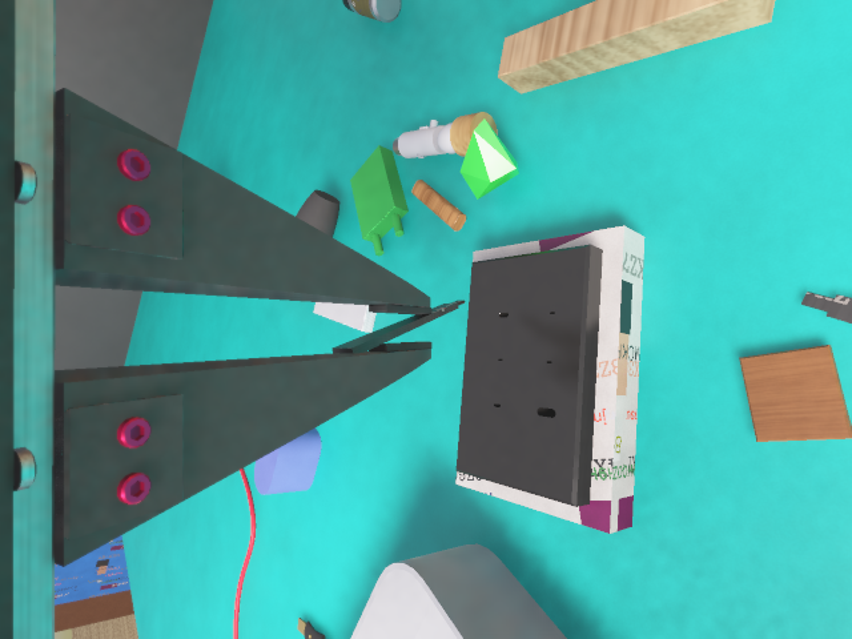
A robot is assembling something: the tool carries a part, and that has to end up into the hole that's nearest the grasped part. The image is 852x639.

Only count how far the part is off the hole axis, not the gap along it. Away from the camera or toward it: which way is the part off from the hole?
away
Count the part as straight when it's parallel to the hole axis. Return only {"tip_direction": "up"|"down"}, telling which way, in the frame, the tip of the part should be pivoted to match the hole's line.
{"tip_direction": "down"}
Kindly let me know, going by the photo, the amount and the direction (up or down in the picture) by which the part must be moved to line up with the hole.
Down, 1 mm
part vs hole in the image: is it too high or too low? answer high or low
high
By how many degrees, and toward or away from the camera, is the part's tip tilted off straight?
17 degrees, away from the camera.
